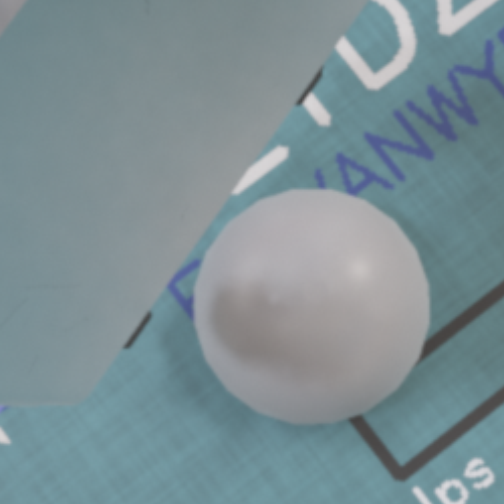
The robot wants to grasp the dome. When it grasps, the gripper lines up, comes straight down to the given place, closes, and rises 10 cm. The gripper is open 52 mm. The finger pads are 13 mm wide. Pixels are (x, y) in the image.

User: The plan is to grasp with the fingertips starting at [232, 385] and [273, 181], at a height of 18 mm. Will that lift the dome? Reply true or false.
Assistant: false
